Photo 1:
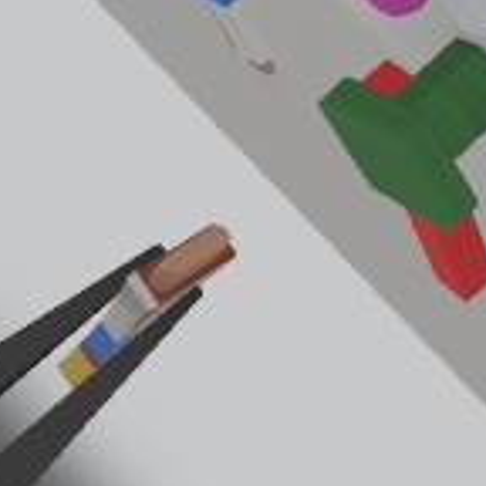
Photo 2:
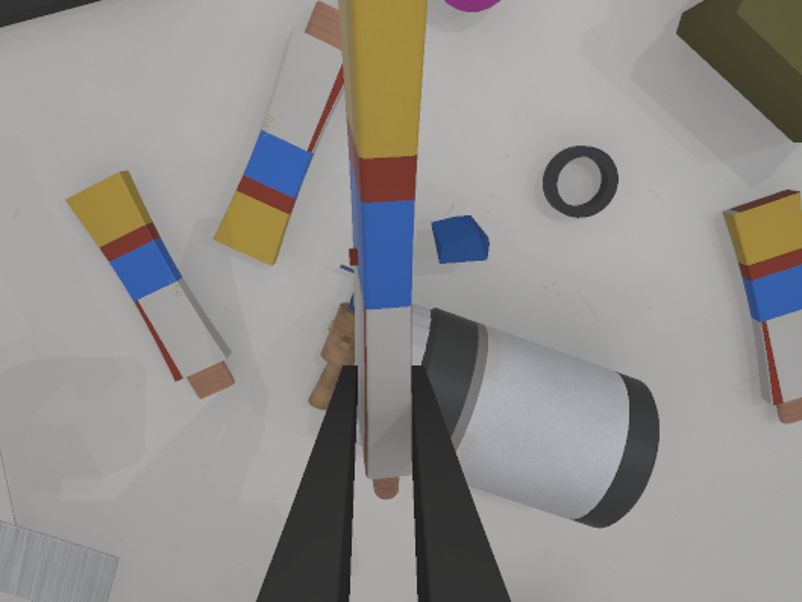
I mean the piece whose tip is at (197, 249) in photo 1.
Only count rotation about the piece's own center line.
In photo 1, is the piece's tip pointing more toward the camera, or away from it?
Toward

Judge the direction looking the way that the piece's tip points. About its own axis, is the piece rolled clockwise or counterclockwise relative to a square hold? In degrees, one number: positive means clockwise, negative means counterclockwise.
-7.6

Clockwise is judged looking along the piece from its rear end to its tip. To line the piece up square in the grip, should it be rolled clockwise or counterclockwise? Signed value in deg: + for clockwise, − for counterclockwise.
7.6

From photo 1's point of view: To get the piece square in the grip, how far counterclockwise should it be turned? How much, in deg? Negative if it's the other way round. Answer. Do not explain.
7.6
